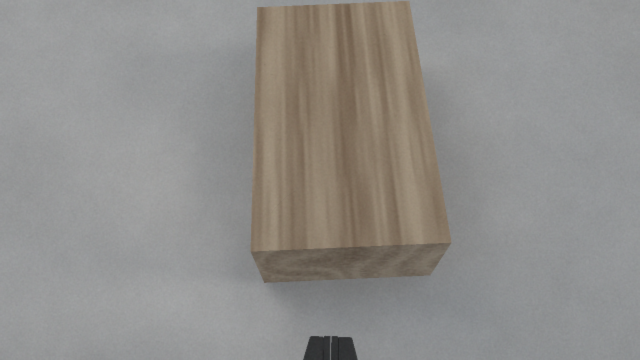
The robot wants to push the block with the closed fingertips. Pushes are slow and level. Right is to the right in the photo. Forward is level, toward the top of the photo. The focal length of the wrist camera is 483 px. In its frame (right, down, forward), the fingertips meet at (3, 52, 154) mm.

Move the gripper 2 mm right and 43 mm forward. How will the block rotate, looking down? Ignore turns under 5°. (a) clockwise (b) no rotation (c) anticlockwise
b

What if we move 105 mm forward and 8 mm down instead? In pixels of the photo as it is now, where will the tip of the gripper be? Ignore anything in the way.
(328, 94)

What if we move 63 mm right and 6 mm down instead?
(523, 345)

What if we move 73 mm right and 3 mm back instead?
(563, 352)

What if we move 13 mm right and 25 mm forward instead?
(368, 267)
